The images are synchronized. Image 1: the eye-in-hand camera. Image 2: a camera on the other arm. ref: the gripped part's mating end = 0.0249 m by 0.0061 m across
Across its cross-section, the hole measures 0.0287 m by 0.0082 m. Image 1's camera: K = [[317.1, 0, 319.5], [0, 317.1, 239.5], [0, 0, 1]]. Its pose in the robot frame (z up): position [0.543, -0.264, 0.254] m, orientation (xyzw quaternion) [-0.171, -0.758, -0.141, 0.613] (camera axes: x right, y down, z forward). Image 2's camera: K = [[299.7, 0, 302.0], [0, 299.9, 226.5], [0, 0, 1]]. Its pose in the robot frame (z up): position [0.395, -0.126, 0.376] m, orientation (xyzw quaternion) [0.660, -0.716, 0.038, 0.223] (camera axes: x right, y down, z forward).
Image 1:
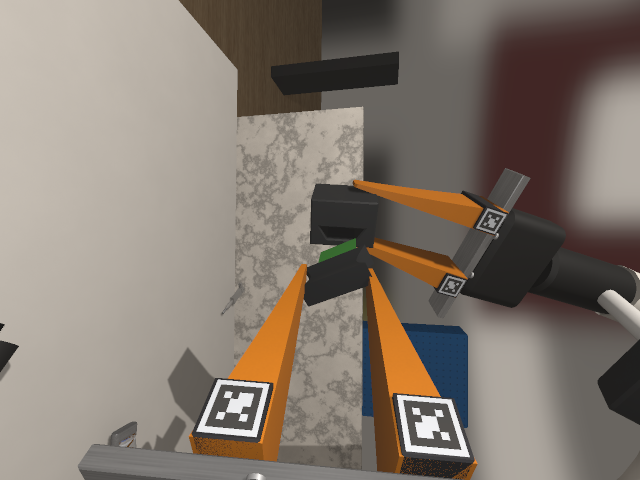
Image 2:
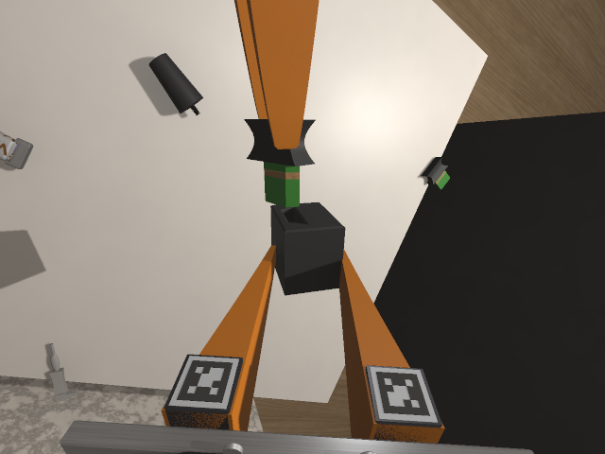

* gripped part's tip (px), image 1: [340, 248]
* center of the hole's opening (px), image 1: [341, 234]
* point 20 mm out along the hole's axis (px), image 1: [341, 248]
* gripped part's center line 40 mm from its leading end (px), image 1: [335, 283]
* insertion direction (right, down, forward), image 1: [0.07, -0.43, 0.90]
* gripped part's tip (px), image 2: [279, 203]
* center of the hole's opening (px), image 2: [292, 214]
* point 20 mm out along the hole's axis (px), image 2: [292, 178]
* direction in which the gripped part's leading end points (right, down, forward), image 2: [0.00, 0.94, 0.33]
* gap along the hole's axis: 7 mm
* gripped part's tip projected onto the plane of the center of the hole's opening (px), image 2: [279, 215]
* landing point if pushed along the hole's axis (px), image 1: [340, 243]

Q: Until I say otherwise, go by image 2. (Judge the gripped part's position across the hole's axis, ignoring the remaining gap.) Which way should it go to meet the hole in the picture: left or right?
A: Right

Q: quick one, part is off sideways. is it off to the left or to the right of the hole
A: to the left

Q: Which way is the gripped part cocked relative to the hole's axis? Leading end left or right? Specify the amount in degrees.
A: right, 1°

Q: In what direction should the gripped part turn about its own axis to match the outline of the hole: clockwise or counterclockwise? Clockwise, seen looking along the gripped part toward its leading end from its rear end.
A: clockwise
